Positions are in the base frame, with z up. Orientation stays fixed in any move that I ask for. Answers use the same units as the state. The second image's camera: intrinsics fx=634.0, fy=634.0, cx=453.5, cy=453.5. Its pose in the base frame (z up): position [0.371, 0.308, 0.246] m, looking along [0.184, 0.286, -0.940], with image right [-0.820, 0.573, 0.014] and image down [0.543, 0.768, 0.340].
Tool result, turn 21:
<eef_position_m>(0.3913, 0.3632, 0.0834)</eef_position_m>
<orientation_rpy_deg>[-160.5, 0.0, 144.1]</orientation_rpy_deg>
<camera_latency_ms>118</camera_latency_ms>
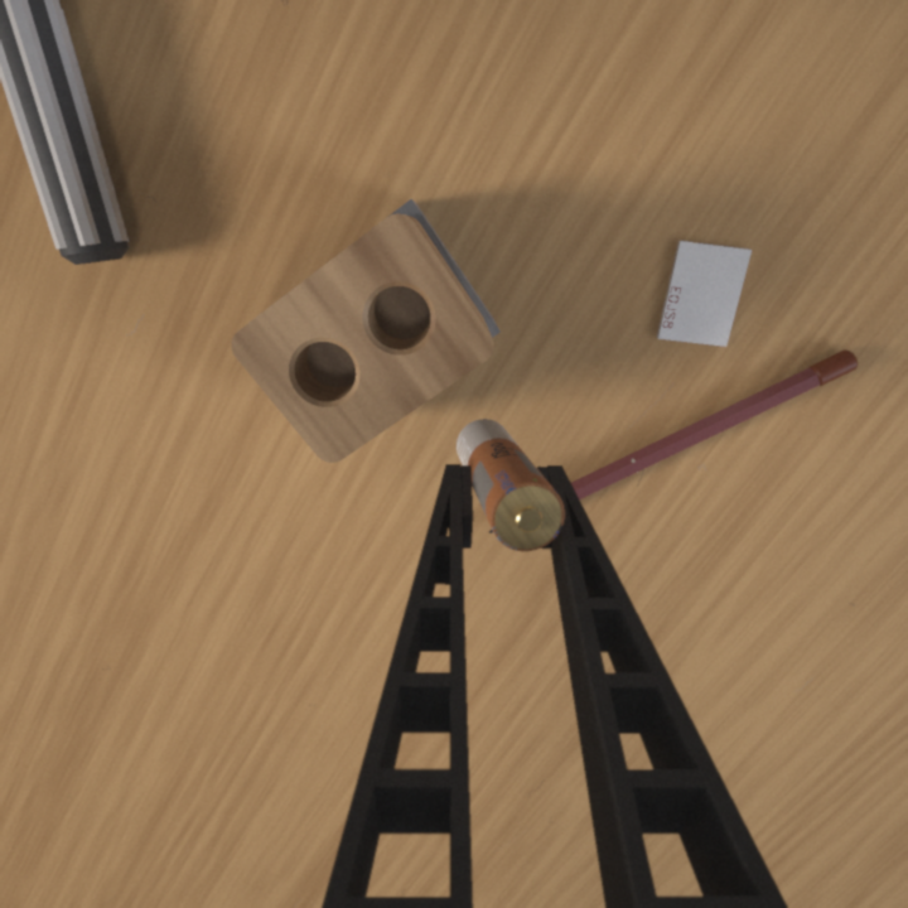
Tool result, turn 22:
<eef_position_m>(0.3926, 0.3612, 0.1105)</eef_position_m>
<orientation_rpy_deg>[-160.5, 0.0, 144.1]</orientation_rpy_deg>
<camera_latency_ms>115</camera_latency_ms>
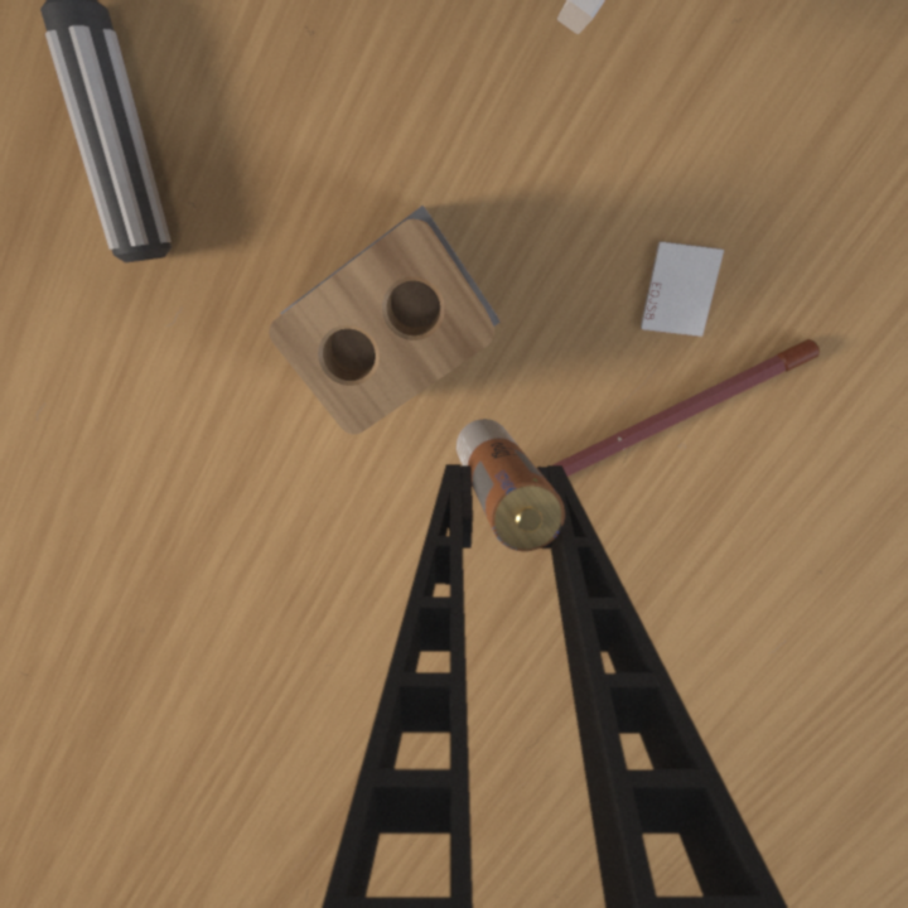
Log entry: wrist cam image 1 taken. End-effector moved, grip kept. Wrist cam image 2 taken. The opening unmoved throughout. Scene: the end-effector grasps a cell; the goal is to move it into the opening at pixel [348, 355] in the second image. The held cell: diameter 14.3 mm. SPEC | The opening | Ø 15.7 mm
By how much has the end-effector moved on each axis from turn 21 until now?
(0.0013, -0.0020, 0.0271)

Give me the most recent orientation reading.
[-160.5, 0.0, 144.1]

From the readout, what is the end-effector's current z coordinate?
0.1105 m

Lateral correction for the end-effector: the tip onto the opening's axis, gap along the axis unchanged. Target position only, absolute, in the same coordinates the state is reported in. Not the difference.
(0.4136, 0.3243, 0.1105)
